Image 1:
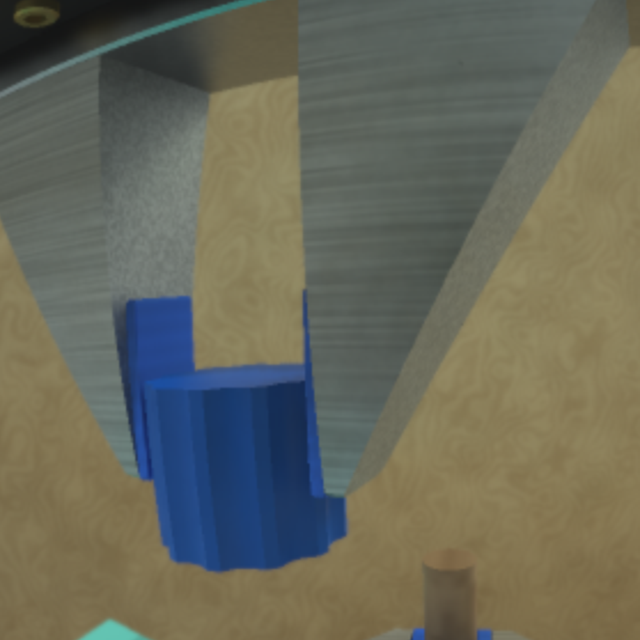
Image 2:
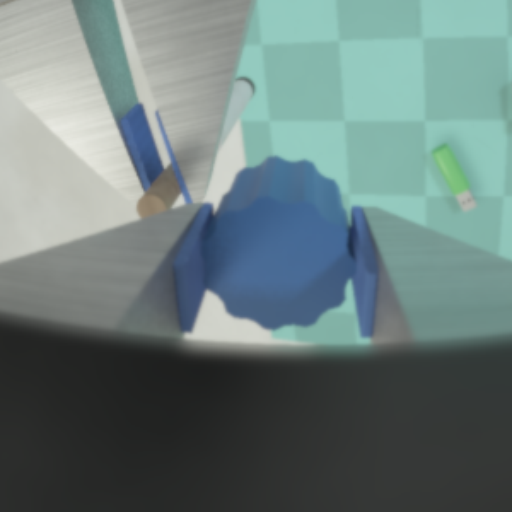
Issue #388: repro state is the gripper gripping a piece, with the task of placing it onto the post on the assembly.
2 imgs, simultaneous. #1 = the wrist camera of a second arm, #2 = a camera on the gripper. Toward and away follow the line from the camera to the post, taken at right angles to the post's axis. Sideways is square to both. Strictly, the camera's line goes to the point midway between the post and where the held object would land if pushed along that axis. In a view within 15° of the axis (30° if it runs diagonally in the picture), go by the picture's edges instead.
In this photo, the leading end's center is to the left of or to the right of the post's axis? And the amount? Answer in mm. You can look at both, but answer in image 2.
right, 20.8 mm
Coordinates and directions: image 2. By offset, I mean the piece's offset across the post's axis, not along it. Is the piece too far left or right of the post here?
right
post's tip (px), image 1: (449, 559)
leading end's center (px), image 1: (254, 533)
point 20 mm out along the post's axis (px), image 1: (448, 355)
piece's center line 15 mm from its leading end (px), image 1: (243, 399)
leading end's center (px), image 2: (283, 215)
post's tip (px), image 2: (151, 209)
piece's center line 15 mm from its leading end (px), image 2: (278, 259)
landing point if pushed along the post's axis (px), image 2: (283, 215)
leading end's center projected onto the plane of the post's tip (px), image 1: (254, 535)
